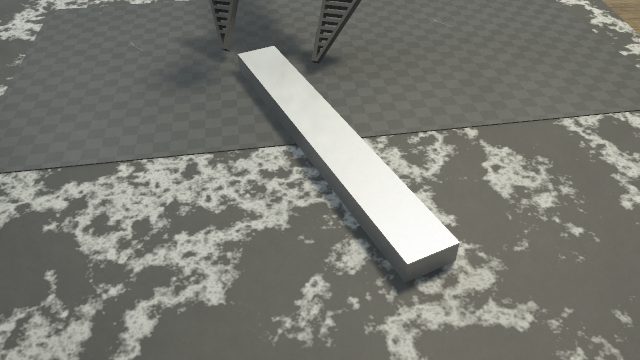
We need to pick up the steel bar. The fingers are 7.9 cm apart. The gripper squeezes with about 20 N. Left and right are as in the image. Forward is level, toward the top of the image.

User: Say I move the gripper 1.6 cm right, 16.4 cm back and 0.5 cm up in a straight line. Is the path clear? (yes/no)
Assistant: no
